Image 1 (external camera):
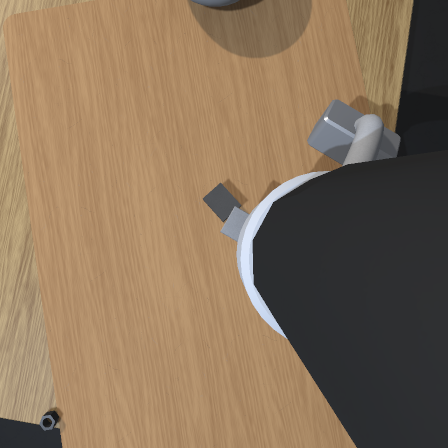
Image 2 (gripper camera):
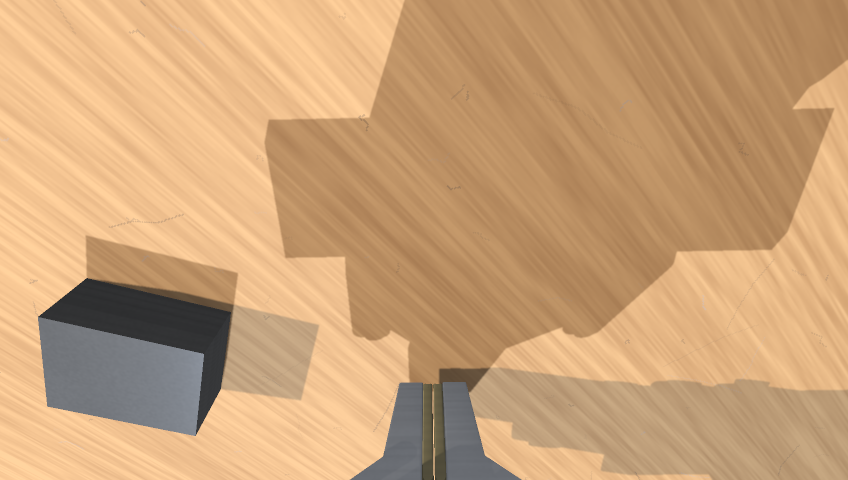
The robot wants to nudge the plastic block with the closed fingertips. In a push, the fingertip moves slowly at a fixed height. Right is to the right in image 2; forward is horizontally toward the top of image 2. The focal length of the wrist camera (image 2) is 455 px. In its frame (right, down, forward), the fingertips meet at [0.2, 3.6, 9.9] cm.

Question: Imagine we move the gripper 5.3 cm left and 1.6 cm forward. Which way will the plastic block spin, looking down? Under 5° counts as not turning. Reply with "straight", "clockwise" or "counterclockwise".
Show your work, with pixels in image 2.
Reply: The push goes from [433, 405] to [170, 345].
In image 2, it goes mostly left.
The center of mass is at [141, 357].
The push's line passes above the center of mass.
Pushing left, above the center of mass, turns it counterclockwise.
Answer: counterclockwise

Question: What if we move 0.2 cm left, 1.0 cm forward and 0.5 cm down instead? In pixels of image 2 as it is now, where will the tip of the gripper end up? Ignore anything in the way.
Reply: [426, 354]
